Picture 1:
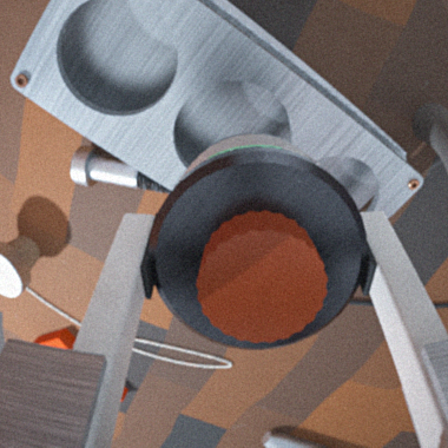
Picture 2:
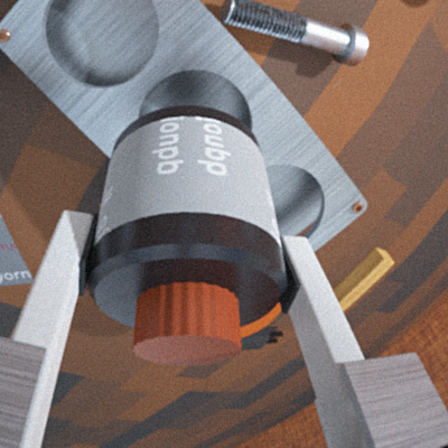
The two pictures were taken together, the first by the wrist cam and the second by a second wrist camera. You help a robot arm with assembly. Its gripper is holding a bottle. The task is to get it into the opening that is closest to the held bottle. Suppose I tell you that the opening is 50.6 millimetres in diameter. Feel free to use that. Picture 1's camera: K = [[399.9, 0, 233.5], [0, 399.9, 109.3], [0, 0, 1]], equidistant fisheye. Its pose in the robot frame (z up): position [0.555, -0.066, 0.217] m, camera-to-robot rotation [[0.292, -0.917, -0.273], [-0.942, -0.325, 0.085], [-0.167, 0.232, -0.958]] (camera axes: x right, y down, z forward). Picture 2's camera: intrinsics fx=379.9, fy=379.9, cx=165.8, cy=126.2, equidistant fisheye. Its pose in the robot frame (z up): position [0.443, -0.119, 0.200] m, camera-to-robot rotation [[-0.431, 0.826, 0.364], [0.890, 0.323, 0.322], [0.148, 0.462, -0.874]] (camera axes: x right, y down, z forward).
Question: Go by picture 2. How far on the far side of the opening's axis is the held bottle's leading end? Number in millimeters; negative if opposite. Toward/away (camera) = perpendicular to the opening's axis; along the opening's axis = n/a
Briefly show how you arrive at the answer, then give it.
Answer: Picture 2: leading end at (186, 162), opening at (194, 127)
Picture 1: leading end at (252, 205), opening at (232, 137)
Let g be the gap along the axis, d the offset away from picture 2's camera, and s the offset to the right in picture 2
s ≈ -4.0 mm
In picture 2 it looks 10.7 mm out along the axis: 0.29 g + 0.95 d + 0.04 s = 10.7
In picture 1 it looks 22.4 mm out along the axis: 0.45 g - 0.88 d + 0.15 s = 22.4
Solving: g = 46.0 mm, d = -2.6 mm
Answer: -2.6
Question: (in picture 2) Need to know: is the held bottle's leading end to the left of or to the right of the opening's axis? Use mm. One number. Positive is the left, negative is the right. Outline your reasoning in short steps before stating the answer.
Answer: Leading end at (186, 162), opening at (194, 127)
Gap along the axis ≈ 45.5 mm
Pushed straight in, it lands at (185, 122)
Its miss has a component of 9.3 px to the left
Scale that way ≈ 2.32 px/mm
Offset = 9.3 / 2.32 = 4.0 mm
Answer: 4.0
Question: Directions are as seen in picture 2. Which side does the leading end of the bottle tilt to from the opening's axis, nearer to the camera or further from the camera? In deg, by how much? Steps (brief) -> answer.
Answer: If it were straight, the bottle would be seen about 22° from end-on
It's seen about 44° from end-on
Its rear end leans 44 - 22 = 22° further from the camera, so its leading end points nearer to the camera
Answer: nearer, 22°
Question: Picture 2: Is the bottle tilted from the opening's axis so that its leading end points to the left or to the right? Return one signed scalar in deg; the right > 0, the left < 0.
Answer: 2
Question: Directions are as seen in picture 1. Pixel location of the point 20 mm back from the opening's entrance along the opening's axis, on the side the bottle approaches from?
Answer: (235, 161)
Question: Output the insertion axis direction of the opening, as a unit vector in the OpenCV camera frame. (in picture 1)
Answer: [-0.04, -0.39, 0.92]
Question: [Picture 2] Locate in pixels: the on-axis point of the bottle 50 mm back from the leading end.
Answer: (187, 311)
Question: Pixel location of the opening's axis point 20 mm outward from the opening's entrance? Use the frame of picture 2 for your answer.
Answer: (196, 143)
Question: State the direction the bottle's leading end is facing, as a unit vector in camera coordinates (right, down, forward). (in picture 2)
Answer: [0.03, -0.62, 0.78]
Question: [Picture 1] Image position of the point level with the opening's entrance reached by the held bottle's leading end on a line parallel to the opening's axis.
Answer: (243, 140)
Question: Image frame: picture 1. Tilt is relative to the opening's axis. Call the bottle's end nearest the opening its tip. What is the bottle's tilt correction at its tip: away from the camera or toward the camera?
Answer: The tip needs 22° toward the camera.
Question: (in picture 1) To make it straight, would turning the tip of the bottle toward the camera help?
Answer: Yes
